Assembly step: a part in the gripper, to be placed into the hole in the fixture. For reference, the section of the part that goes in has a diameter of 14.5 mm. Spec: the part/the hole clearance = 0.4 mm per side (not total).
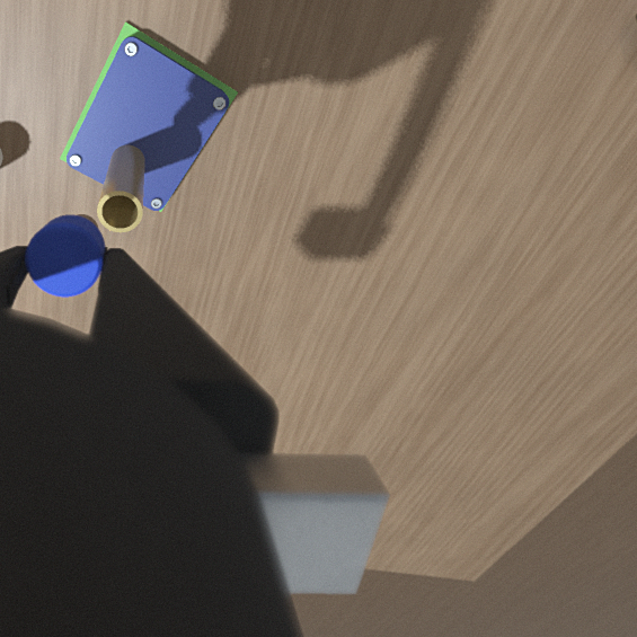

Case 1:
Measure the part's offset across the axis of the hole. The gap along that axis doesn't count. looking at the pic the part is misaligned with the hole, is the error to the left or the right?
to the left
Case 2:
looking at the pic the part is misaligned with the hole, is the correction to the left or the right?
to the right
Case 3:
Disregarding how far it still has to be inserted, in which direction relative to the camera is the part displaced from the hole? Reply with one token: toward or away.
toward
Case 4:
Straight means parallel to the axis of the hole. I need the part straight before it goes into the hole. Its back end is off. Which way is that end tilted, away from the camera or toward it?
Toward the camera.
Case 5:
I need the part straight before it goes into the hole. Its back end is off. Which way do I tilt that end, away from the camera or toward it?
Away from the camera.
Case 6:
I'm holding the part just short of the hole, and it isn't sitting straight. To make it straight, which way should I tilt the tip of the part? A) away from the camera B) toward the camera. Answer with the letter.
B
